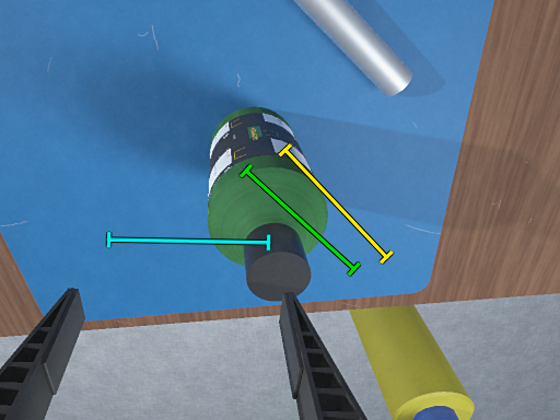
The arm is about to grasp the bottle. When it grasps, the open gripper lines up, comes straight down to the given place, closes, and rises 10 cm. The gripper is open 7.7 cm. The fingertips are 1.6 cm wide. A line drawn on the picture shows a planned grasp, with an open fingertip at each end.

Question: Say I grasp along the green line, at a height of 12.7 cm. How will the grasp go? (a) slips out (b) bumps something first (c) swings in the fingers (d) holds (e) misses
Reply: a
